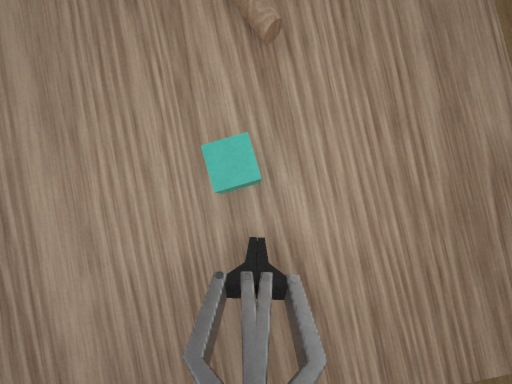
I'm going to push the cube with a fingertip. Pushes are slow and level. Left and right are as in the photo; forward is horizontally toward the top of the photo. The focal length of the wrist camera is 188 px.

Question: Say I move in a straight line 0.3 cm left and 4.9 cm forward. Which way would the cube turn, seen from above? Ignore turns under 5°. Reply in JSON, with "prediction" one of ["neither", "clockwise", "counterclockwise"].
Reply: {"prediction": "counterclockwise"}
